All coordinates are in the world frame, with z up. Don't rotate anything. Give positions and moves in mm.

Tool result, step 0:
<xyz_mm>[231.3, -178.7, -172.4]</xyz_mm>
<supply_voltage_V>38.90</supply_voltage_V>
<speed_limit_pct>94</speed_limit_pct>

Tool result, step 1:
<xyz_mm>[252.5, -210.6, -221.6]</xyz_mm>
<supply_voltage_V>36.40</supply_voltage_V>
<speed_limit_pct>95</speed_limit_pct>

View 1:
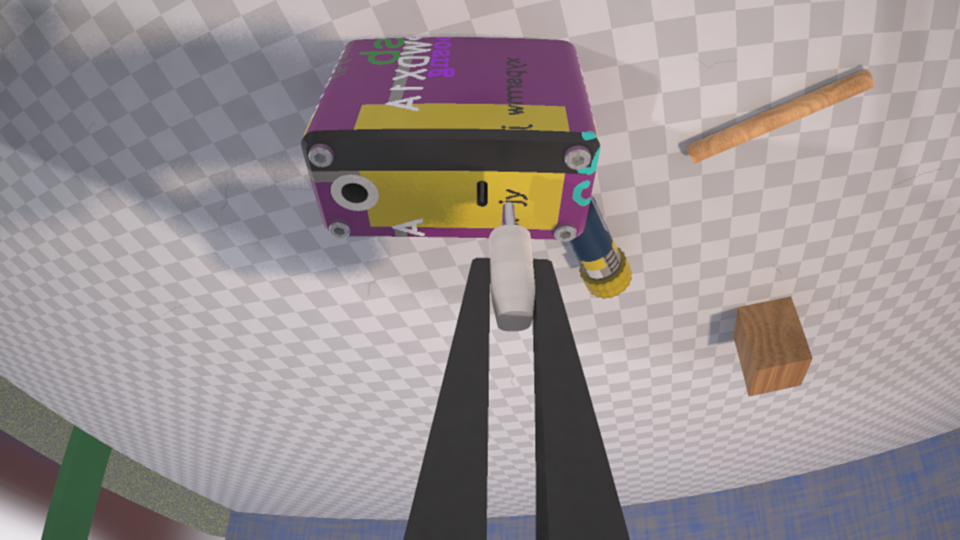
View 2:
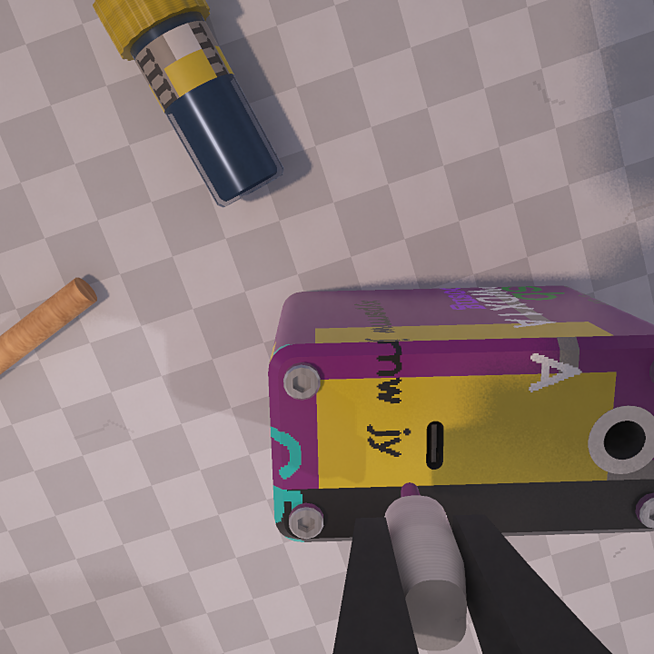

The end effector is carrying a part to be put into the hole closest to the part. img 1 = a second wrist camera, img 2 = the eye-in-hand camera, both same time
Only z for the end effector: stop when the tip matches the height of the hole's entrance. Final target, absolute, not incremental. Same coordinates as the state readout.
[252.5, -210.6, -233.1]
